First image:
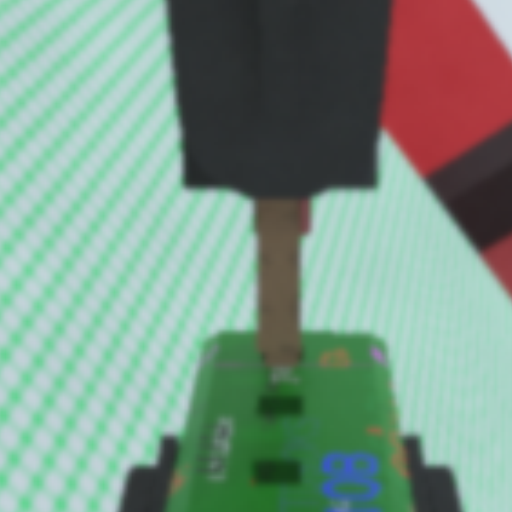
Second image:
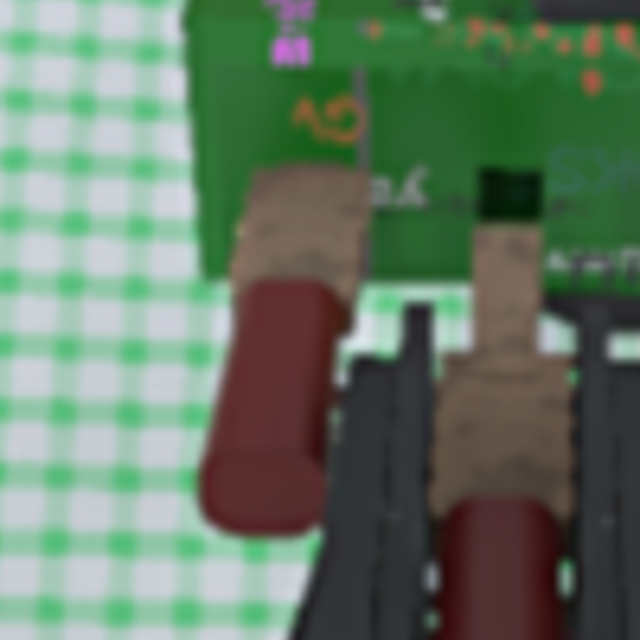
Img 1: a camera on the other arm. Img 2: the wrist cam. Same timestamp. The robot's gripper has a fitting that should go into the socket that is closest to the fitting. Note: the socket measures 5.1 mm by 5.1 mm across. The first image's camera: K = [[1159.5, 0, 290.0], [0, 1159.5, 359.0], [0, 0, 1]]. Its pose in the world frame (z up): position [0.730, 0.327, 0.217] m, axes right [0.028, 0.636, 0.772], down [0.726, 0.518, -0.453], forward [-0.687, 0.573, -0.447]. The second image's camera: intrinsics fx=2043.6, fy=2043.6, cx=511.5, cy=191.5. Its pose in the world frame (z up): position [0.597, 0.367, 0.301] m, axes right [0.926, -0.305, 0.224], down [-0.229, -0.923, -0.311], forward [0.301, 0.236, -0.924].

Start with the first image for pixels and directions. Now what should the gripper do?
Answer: It's lined up and straight, so push it straight in.
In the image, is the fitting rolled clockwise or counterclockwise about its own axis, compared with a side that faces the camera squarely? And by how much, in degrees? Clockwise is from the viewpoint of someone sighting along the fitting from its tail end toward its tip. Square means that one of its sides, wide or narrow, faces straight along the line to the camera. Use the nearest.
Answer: Unclear from this view: somewhere between 18.0° clockwise and 21.0° counterclockwise. I'd look again from closer, or from another side.
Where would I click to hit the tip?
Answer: (279, 343)
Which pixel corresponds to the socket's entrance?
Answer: (279, 406)
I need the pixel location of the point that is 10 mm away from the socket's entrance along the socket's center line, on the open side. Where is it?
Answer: (279, 323)
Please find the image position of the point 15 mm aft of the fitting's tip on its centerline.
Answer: (278, 211)
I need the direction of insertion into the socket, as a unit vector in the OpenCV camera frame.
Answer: [0.00, 0.92, 0.40]
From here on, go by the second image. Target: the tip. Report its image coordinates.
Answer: (506, 253)
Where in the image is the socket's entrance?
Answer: (509, 196)
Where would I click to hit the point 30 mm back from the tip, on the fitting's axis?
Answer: (500, 535)
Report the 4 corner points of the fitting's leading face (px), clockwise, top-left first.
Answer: (474, 225), (540, 227), (538, 280), (473, 278)
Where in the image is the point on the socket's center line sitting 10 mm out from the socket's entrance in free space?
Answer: (507, 272)
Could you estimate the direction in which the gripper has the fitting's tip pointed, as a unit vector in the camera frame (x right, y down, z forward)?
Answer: [0.01, -0.55, 0.83]
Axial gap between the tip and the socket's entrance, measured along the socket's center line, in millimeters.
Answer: 7.6 mm
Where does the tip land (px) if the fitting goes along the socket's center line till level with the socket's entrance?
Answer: (508, 196)
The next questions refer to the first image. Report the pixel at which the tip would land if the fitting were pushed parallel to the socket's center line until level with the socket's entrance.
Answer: (279, 405)
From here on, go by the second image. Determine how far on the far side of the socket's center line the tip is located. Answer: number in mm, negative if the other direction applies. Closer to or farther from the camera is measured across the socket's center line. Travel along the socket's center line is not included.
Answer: 0.0
